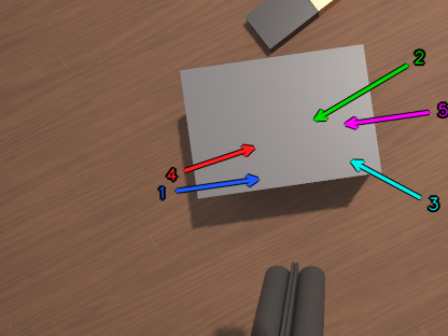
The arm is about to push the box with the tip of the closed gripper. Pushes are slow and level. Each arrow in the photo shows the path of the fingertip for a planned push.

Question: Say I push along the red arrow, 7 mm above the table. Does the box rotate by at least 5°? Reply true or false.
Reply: false

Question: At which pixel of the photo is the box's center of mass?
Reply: (287, 128)

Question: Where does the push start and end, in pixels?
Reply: From (185, 170) to (252, 148)
